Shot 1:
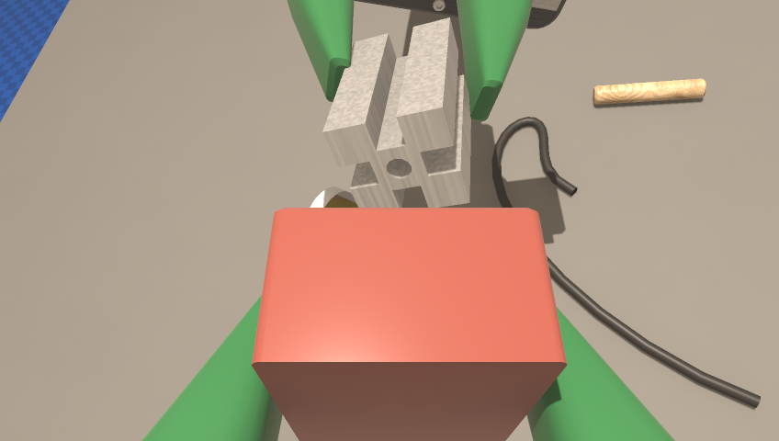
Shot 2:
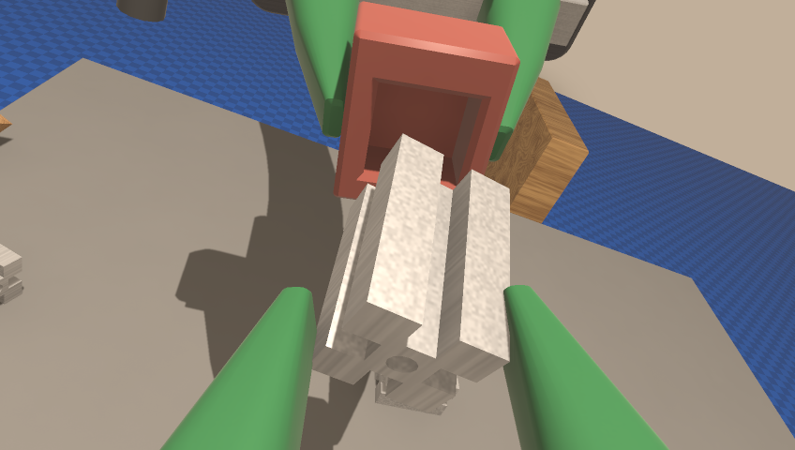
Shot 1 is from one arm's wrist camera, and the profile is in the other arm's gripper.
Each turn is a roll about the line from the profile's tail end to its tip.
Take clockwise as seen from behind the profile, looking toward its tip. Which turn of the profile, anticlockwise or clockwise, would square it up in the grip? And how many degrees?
anticlockwise, 28°
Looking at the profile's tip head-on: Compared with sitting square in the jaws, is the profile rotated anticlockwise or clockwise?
anticlockwise
